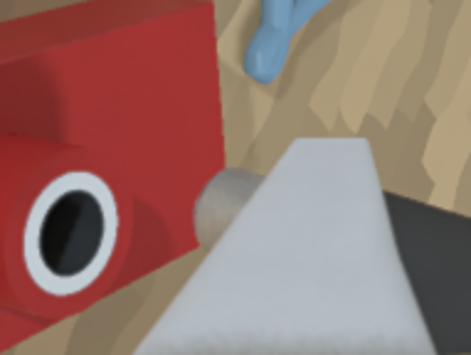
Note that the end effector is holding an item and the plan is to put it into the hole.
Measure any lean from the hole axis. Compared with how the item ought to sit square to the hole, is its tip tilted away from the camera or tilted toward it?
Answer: Toward it

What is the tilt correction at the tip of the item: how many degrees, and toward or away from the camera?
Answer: 5.4° away from the camera

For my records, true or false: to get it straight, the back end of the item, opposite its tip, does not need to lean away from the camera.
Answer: True

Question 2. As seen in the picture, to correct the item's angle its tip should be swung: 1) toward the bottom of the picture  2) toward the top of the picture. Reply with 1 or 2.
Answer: 1

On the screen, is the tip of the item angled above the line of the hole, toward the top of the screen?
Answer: Yes

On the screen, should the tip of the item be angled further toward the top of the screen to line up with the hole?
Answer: No

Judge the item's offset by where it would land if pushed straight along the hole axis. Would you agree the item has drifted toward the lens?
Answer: No

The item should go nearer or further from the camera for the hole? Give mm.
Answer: Nearer, 4.5 mm.

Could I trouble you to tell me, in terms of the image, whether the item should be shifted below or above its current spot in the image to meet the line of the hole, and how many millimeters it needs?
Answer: Below, 7.7 mm

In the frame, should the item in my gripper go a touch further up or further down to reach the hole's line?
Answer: down
